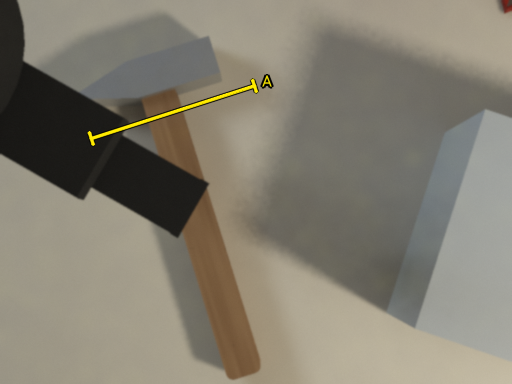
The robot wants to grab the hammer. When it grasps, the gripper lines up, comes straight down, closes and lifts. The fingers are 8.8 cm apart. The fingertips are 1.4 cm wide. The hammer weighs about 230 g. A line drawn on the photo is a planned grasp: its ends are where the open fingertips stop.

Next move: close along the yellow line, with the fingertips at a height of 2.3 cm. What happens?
The fingers miss it, and close on air.

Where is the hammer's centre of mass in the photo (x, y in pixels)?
(163, 94)
